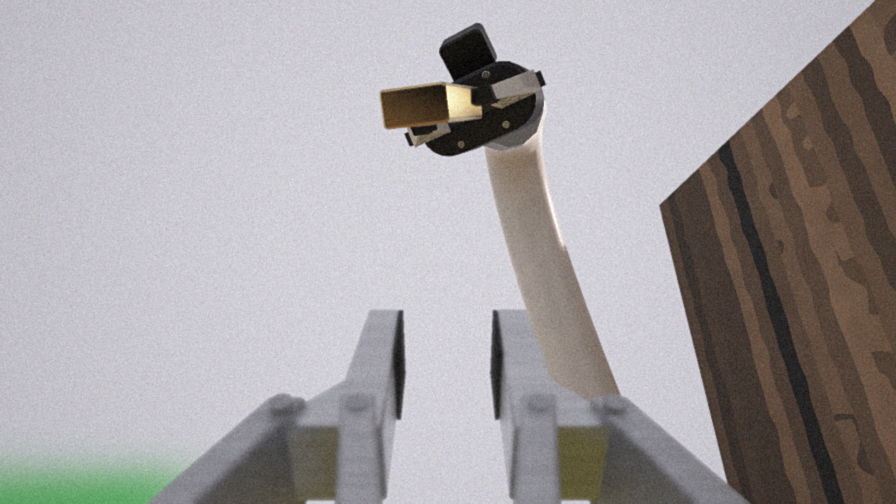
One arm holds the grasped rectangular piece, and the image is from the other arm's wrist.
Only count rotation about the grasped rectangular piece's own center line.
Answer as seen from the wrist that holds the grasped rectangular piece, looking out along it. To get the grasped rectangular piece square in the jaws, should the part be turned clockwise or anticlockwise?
clockwise

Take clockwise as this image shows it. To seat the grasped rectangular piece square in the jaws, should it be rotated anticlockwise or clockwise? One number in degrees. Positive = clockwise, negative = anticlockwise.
-17

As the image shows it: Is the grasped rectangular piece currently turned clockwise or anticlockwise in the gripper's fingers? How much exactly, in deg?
clockwise, 17°

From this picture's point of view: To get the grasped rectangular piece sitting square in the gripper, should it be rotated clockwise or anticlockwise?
anticlockwise
